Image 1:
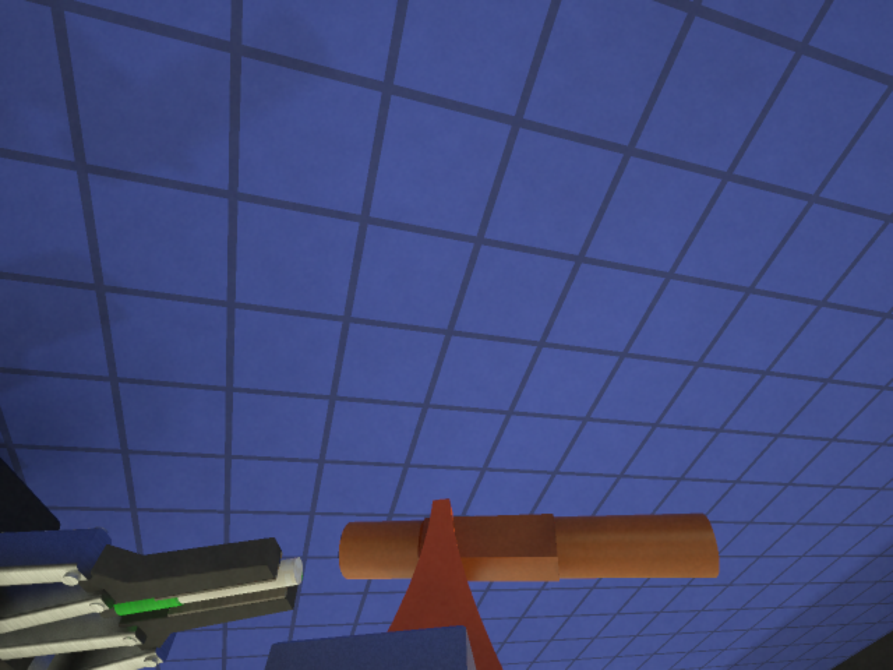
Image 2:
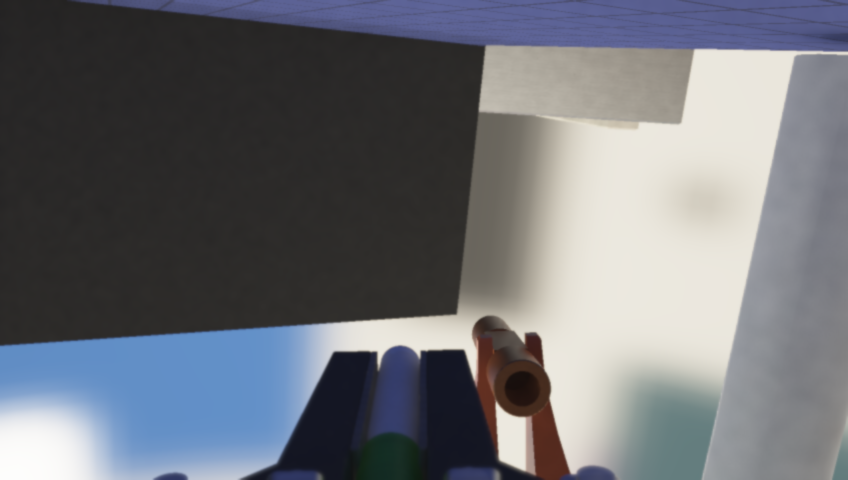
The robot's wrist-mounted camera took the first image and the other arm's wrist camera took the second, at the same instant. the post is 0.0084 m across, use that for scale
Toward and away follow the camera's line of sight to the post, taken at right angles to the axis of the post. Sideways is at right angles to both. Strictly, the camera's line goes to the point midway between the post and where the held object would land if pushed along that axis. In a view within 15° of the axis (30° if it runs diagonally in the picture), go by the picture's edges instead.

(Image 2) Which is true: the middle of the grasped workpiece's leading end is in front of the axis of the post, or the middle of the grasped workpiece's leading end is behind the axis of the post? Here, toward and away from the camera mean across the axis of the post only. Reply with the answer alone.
Behind
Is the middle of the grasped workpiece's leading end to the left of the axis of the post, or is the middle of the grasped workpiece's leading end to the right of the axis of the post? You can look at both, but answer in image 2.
Right
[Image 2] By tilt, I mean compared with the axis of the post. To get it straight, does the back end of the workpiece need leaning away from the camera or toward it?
Toward the camera
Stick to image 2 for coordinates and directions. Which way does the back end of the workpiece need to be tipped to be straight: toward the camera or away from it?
The back end needs to be tipped toward the camera.
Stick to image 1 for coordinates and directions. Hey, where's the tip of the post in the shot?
(298, 570)
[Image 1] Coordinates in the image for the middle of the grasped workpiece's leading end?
(348, 549)
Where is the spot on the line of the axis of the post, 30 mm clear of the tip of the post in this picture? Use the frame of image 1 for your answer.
(385, 556)
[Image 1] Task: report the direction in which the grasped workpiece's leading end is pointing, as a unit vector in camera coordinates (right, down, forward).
[-0.98, 0.09, 0.17]
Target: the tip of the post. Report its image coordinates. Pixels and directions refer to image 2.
(400, 364)
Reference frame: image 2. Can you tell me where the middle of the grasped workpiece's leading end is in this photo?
(522, 388)
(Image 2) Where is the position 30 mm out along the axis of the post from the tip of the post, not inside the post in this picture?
(404, 321)
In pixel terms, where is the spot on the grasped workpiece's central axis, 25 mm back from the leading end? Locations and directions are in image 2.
(510, 369)
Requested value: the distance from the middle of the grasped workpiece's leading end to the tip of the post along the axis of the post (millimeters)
26.9
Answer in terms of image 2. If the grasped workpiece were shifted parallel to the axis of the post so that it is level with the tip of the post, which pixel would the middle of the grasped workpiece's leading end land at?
(540, 438)
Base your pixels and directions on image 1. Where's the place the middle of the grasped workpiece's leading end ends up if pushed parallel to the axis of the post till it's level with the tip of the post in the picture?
(254, 565)
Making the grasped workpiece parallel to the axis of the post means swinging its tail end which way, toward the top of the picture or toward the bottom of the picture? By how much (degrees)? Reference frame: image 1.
8 degrees up
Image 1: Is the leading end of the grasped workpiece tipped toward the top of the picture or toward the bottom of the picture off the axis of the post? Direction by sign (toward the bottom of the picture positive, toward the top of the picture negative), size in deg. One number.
-8
